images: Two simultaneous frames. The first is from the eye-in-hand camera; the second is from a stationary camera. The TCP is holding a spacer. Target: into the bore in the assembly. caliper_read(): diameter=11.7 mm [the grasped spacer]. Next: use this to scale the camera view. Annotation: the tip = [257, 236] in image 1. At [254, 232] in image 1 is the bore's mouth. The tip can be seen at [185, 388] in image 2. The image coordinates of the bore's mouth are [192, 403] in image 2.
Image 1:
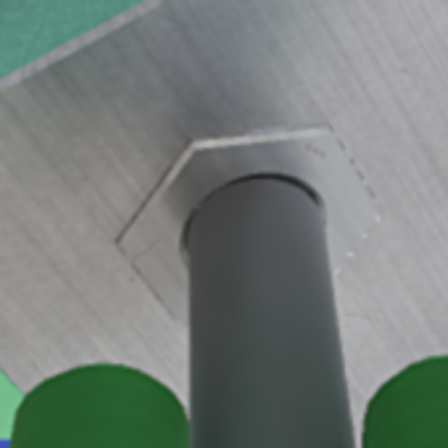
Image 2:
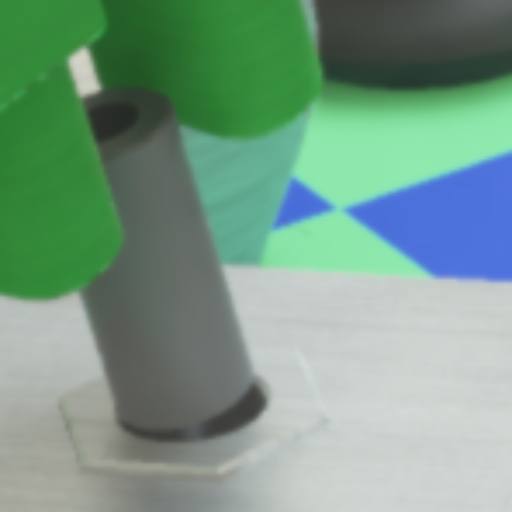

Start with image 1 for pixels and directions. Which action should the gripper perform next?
Tilt the spacer's tail end 8 deg right and 6 deg away from the camera, pivoting on its tip. Shift the spacer 0.7 mm away from the camera. Then slide it straight in.
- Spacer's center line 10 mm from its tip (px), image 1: [263, 331]
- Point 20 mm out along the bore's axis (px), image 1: [310, 447]
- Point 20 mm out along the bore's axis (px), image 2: [166, 185]
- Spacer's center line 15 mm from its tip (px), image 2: [136, 235]
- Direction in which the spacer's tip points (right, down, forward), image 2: [0.19, 0.86, 0.47]
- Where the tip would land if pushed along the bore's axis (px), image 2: [186, 400]
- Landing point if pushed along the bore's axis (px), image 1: [254, 226]
